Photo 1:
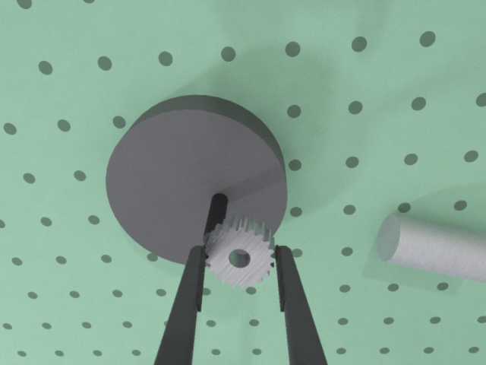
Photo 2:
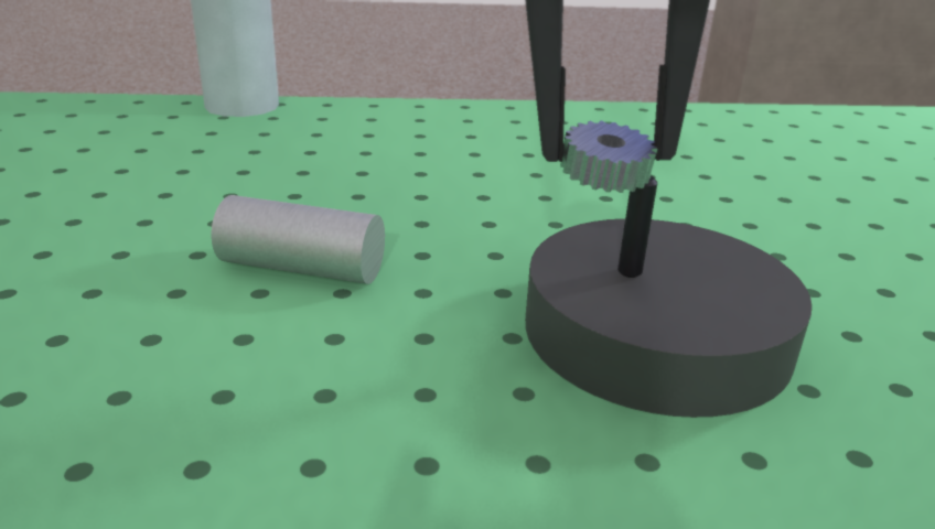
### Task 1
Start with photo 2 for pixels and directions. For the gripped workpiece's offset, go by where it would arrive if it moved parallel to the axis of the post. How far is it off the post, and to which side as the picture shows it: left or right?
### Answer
12.5 mm to the left

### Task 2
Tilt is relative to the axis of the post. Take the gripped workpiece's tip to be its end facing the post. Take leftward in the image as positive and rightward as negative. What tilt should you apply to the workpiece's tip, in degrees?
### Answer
-5°

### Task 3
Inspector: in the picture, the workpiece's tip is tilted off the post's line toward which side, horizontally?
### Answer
Left

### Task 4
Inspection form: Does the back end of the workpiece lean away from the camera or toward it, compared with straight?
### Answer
The back end leans 7° toward the camera.

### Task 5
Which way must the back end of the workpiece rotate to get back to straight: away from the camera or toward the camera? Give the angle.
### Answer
Away from the camera, 7°

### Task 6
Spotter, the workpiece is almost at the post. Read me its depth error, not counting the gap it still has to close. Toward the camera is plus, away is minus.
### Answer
+3.1 mm

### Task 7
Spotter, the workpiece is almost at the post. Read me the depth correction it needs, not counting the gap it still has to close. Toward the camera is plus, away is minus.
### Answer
-3.1 mm

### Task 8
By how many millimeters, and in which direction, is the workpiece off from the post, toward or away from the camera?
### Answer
3.1 mm toward the camera
